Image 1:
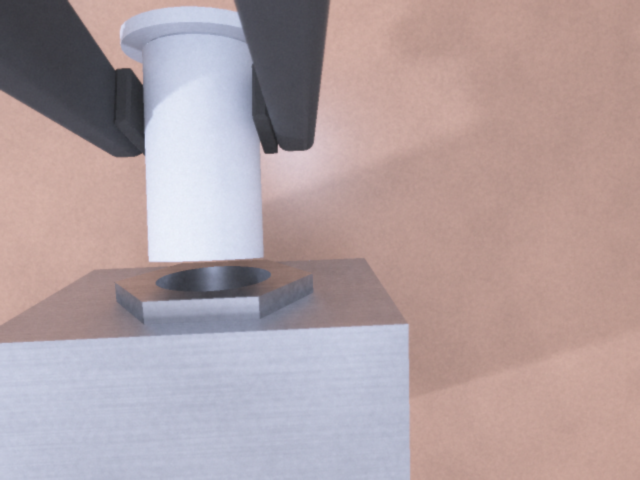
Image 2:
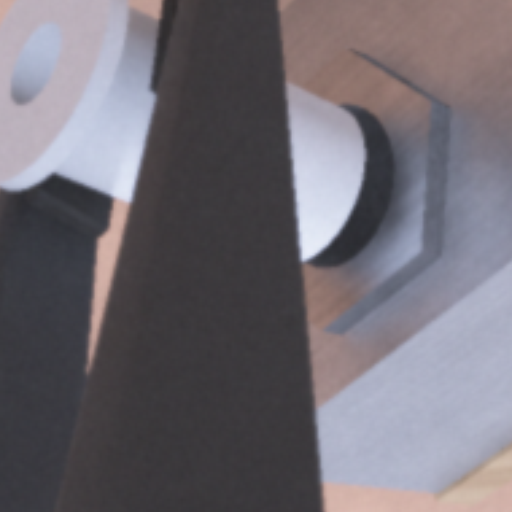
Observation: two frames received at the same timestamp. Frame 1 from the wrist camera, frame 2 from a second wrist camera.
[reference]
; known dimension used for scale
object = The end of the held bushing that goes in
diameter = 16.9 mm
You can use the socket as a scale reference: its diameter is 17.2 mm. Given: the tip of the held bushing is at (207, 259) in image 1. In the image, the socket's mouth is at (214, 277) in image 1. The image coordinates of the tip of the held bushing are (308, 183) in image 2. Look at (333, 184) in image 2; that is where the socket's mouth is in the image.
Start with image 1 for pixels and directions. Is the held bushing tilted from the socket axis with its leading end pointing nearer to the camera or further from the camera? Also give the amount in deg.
9° nearer
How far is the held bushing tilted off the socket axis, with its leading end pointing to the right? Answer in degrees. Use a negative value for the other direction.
-2
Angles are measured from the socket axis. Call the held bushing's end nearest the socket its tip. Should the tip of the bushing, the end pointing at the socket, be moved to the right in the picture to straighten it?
Yes
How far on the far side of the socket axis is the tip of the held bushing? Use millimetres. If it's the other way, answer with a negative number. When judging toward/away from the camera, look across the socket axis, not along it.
0
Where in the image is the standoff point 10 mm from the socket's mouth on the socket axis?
(209, 211)
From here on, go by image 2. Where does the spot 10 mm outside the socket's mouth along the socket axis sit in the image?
(262, 165)
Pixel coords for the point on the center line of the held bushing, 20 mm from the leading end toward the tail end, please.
(152, 115)
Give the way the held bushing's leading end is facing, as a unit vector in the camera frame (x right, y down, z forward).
[0.74, 0.40, 0.54]
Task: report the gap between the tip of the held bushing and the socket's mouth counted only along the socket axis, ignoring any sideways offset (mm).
3
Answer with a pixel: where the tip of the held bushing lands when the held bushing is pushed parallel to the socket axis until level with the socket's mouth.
(328, 189)
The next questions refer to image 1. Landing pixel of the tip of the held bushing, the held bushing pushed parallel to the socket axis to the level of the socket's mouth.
(208, 277)
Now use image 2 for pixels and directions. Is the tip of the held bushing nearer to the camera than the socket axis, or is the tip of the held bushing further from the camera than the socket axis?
Further
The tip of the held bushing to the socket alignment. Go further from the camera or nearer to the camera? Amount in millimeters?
1 mm nearer
